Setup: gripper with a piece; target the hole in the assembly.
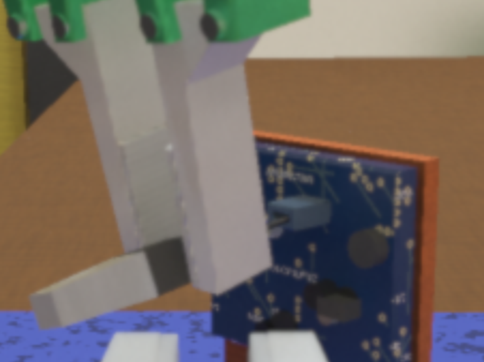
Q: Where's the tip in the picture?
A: (283, 220)
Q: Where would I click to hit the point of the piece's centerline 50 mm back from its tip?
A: (87, 295)
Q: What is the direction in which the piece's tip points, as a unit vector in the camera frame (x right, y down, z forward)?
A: [0.74, -0.28, 0.62]
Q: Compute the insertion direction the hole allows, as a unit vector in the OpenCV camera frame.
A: [0.74, -0.17, 0.65]
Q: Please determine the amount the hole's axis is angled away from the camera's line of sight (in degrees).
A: 46 degrees
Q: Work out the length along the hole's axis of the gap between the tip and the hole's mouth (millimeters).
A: 2.8 mm
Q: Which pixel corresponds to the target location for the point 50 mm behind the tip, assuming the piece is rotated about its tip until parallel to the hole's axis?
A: (85, 264)
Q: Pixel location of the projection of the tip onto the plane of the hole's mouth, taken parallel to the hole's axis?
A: (292, 218)
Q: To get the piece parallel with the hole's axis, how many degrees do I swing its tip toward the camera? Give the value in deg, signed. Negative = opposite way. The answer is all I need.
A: -2
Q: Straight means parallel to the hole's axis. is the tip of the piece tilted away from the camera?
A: no
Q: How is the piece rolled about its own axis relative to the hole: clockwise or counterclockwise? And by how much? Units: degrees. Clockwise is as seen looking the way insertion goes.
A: Hard to tell from this view: somewhere between 5 degrees clockwise and 27 degrees counterclockwise. A closer look or another angle would help.
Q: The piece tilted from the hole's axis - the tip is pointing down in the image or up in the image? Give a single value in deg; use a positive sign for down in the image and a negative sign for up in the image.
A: -6
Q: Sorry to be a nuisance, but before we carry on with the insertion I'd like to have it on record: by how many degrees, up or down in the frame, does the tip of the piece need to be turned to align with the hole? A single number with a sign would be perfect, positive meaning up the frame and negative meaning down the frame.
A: -6°
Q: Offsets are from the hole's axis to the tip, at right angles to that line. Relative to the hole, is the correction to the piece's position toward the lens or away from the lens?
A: Away from the lens
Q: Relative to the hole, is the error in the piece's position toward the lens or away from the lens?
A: Toward the lens
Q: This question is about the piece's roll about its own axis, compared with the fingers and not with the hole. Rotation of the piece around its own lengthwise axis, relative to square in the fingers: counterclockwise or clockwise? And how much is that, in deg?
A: Unclear from this view: somewhere between 7 degrees counterclockwise and 39 degrees counterclockwise. I'd look again from closer, or from another side.
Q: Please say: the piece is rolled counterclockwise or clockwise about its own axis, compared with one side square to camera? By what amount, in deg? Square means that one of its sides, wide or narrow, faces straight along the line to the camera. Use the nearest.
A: Can't tell exactly from this view: somewhere between 10 degrees clockwise and 22 degrees counterclockwise. A closer look or another angle would help.
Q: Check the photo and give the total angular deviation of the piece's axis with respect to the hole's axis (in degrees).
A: 7 degrees
